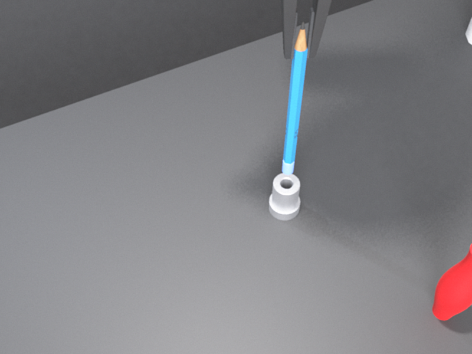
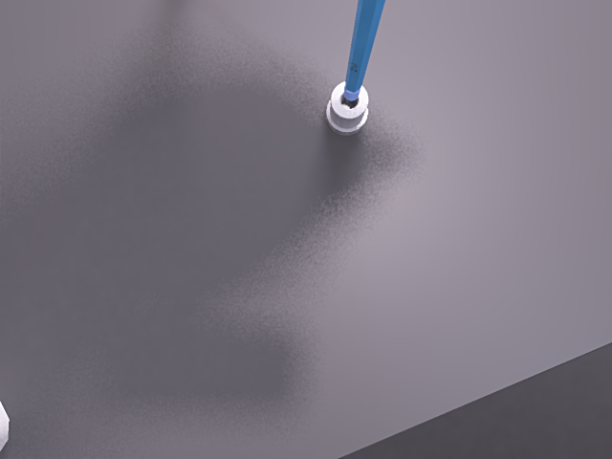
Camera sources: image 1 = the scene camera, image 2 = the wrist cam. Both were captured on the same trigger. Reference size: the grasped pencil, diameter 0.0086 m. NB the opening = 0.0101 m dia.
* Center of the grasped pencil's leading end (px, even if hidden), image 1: x=287, y=171
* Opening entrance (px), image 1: x=286, y=183
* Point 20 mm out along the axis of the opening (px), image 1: x=288, y=167
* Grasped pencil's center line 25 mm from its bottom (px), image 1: x=289, y=150
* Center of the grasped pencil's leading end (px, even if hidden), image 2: x=351, y=93
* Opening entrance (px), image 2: x=349, y=99
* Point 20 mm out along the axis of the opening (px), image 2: x=352, y=88
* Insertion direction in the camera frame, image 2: [0.02, -0.01, 1.00]
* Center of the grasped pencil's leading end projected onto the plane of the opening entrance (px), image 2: x=349, y=101
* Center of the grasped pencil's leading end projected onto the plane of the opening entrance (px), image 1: x=286, y=182
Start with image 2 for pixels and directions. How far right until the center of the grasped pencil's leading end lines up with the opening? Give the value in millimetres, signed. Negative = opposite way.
-0.2
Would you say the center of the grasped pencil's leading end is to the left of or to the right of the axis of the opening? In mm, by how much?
0.2 mm right
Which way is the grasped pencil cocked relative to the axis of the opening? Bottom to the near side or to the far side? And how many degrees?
0°
